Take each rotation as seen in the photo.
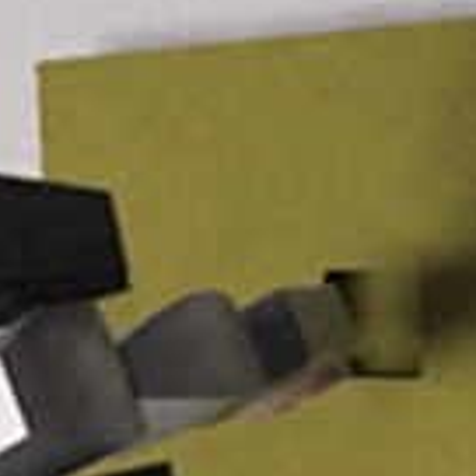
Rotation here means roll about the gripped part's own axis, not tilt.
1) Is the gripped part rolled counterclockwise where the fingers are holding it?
yes

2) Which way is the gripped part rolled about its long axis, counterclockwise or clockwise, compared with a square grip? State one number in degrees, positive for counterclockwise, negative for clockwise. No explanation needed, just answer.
11

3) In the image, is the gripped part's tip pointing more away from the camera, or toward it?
away
